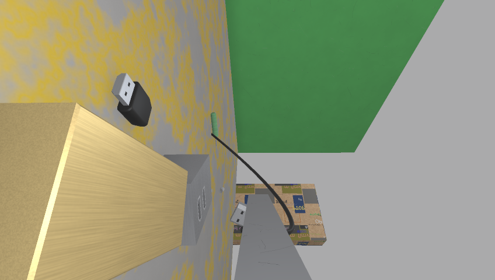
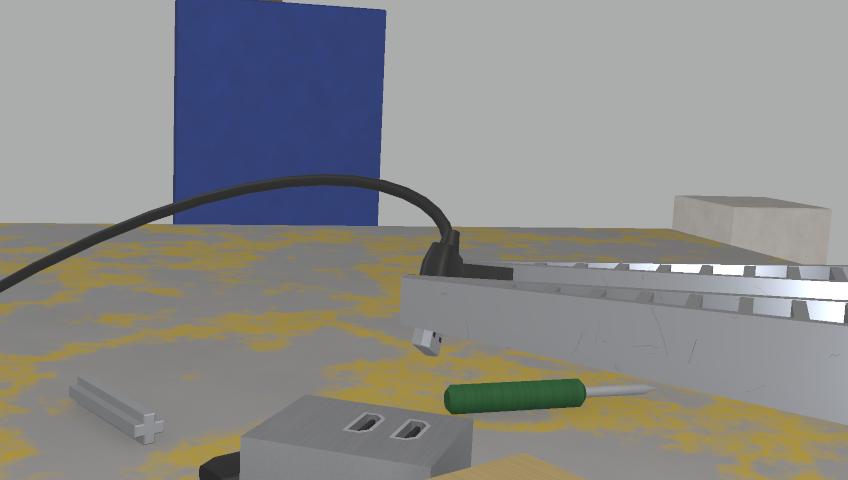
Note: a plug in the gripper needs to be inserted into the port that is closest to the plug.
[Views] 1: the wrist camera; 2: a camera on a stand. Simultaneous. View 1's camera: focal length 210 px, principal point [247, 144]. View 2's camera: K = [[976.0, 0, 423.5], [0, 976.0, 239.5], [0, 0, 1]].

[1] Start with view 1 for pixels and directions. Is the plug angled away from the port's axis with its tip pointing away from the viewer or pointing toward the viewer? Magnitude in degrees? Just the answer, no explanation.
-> Toward, 13 degrees
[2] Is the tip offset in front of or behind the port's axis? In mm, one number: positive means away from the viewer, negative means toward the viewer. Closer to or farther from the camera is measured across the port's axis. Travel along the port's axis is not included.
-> -2.7
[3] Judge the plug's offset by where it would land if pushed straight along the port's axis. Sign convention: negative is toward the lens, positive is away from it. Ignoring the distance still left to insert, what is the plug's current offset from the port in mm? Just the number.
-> -2.7
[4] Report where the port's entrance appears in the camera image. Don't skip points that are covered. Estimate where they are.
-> [199, 209]
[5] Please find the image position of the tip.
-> [234, 211]
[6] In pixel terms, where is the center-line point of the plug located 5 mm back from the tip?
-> [241, 215]
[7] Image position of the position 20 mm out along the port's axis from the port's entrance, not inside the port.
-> [230, 209]
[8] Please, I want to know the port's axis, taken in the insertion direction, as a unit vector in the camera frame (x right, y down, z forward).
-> [-1.00, 0.00, 0.02]
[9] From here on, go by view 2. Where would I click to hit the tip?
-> [426, 351]
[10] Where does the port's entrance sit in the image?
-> [412, 429]
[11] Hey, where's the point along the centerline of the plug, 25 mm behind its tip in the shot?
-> [445, 264]
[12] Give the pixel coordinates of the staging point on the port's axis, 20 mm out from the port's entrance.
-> [415, 359]
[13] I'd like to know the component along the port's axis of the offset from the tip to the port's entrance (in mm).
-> 22.9 mm
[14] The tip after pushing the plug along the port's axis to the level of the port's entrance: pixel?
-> [422, 431]
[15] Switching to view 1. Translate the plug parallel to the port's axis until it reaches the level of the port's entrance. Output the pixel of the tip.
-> [198, 211]
